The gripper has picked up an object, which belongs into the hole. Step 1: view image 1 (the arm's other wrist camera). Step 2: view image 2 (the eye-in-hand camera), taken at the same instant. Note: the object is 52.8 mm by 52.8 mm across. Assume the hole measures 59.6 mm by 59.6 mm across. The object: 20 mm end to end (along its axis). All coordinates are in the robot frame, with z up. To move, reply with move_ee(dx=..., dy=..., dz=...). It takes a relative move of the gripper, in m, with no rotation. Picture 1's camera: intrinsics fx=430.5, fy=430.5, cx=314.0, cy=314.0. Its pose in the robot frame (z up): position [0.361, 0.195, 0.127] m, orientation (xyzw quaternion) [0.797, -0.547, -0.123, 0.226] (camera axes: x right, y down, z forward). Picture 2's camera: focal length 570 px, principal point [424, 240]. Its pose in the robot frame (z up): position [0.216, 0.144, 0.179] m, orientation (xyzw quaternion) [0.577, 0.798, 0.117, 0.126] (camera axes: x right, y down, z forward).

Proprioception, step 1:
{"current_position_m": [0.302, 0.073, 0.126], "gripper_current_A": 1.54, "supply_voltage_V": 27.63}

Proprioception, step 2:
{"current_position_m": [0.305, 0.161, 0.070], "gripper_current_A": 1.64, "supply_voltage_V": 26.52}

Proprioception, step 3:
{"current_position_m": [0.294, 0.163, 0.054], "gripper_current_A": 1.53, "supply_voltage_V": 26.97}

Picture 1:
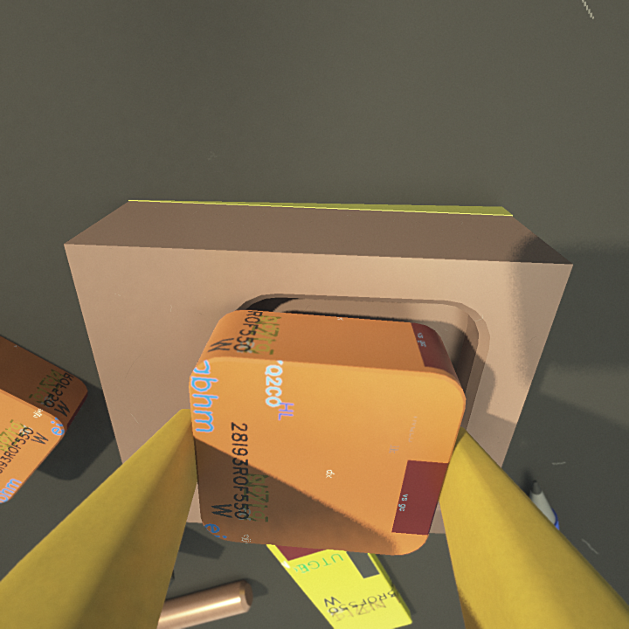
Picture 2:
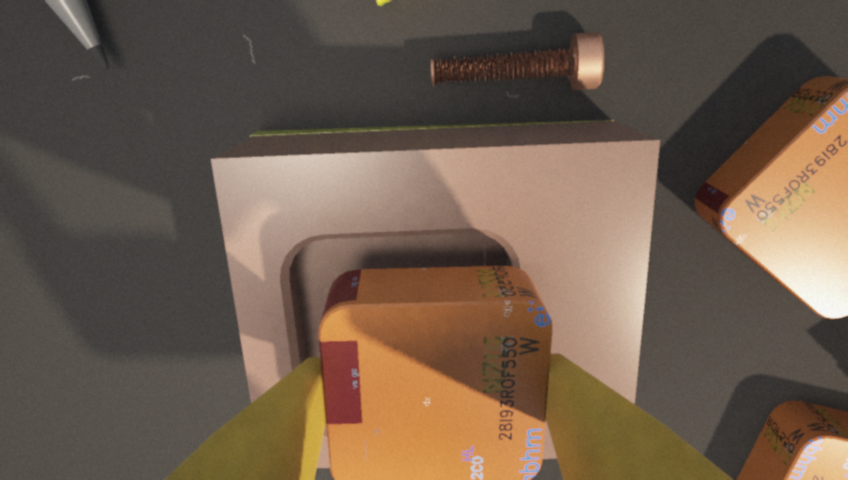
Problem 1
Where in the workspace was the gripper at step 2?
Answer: [0.305, 0.161, 0.070]
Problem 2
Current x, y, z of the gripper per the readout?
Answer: [0.294, 0.163, 0.054]
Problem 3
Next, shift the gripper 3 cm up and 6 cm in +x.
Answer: move_ee(dx=0.060, dy=0.000, dz=0.030)
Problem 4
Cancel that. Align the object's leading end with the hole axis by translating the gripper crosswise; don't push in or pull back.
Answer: move_ee(dx=0.000, dy=-0.008, dz=0.001)
